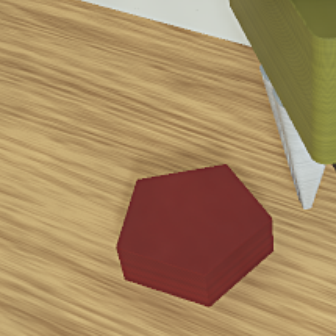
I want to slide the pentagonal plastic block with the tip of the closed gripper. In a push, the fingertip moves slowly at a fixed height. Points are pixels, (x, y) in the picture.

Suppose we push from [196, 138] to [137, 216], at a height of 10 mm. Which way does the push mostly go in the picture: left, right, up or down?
down

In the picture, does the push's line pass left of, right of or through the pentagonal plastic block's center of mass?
Left of it

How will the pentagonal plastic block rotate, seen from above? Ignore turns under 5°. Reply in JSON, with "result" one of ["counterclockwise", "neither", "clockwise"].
{"result": "counterclockwise"}
